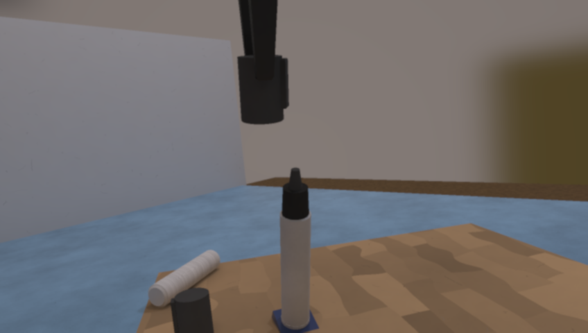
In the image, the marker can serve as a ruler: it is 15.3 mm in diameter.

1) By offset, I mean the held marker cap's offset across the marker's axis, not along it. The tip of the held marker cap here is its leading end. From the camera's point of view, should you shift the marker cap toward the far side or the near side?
The far side
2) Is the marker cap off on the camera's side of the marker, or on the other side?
the camera's side
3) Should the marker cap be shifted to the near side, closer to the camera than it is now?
No
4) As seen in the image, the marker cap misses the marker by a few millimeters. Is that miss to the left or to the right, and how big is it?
To the left, 16 mm
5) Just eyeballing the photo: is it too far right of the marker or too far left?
It's too far left.
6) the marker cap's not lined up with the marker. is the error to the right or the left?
to the left
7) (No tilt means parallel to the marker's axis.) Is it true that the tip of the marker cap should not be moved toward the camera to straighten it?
Yes
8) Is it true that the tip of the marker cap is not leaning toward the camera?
No
